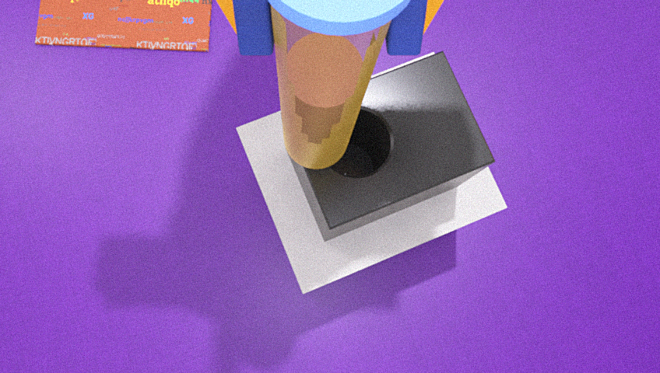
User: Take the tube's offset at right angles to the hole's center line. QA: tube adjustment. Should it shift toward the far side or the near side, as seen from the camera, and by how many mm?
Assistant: Far side, 4.2 mm
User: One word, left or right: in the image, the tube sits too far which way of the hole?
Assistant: left
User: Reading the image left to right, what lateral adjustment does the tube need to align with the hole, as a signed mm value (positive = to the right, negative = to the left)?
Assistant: +17.5 mm
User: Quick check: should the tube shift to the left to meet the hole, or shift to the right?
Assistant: It should shift to the right.
